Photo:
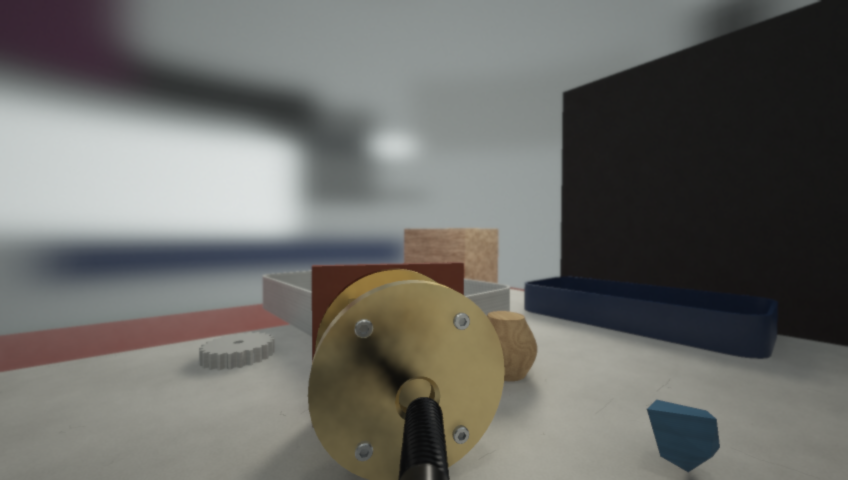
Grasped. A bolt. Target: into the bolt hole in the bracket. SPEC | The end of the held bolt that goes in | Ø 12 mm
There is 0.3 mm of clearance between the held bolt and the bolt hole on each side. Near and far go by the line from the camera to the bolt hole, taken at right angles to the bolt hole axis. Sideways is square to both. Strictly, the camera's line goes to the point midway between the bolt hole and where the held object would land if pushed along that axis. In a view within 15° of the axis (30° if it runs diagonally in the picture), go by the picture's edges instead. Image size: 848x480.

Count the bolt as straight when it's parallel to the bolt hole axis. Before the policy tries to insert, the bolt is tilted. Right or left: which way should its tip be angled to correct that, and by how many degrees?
Left, 13 degrees

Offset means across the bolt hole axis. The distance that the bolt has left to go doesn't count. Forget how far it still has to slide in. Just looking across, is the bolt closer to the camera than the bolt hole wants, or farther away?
farther away

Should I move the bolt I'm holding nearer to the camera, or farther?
I should move it nearer.

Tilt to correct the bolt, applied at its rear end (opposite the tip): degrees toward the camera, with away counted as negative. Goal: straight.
-8°

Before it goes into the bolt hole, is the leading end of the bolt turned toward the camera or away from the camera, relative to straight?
away

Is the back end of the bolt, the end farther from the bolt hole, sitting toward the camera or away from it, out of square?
Toward the camera
